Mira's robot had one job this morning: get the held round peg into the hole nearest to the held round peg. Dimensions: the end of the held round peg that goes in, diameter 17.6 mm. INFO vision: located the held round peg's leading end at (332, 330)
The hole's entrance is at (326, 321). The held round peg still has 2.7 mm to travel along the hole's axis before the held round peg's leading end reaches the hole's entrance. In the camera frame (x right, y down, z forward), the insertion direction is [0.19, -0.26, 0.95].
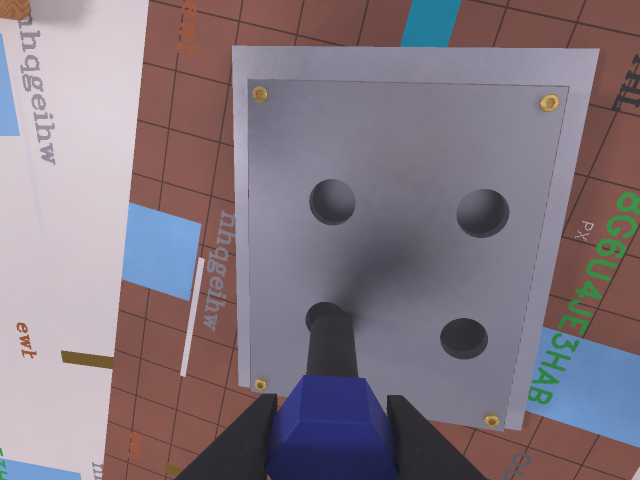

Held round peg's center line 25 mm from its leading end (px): (332, 365)

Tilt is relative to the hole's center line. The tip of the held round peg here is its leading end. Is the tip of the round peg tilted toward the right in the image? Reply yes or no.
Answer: no

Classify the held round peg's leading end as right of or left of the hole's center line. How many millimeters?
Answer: 3.4 mm right

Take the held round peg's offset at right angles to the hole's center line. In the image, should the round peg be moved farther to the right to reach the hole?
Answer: No
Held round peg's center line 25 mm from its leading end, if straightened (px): (320, 364)
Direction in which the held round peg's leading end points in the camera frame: [0.02, -0.27, 0.96]
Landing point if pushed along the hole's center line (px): (333, 327)

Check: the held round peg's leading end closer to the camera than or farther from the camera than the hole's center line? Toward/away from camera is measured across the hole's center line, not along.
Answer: Farther

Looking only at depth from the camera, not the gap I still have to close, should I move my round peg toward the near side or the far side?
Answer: Toward the near side.
